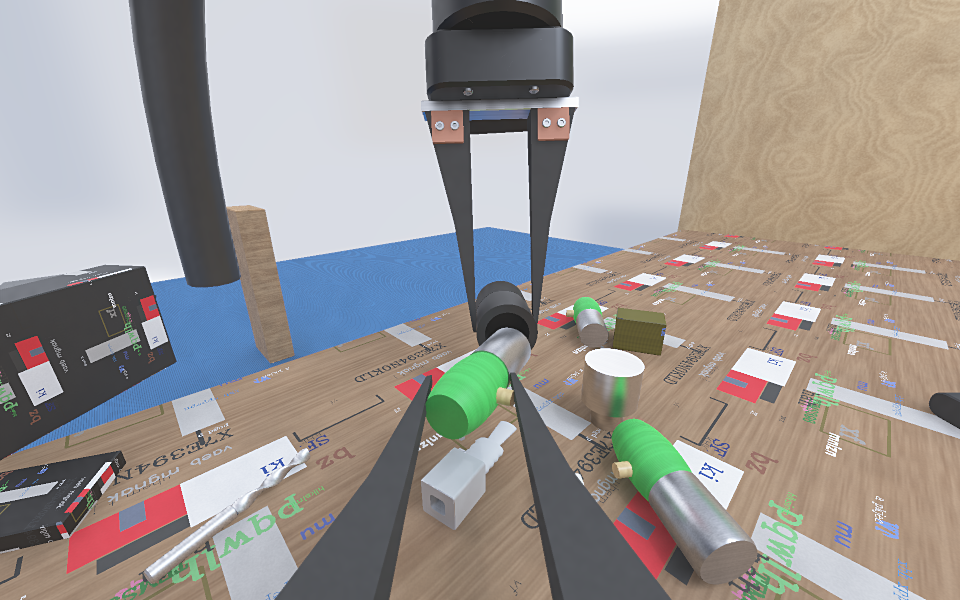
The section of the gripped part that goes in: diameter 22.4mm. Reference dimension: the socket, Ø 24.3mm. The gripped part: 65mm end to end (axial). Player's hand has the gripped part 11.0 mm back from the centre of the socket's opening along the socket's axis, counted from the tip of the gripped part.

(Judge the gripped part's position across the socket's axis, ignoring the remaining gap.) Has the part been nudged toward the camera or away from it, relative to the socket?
Away from it
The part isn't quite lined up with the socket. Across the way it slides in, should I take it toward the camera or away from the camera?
toward
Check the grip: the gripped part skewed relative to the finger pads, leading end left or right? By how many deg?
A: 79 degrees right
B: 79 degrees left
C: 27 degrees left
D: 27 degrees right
D
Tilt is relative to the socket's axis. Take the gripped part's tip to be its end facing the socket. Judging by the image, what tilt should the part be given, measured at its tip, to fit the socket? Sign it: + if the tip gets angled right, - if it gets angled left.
-27°
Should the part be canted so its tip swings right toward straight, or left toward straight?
Left
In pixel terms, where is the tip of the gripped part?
(511,347)
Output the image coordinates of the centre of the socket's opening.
(507,333)
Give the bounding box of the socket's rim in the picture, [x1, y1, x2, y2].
[485, 312, 529, 354]
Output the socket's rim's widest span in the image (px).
45
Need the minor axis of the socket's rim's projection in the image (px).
41
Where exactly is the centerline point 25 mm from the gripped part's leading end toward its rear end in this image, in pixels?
(490,368)
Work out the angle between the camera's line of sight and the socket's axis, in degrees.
22
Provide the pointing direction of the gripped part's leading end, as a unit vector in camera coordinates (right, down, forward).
[0.44, -0.29, 0.85]
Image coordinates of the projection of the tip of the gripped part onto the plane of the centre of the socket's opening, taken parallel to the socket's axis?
(509,338)
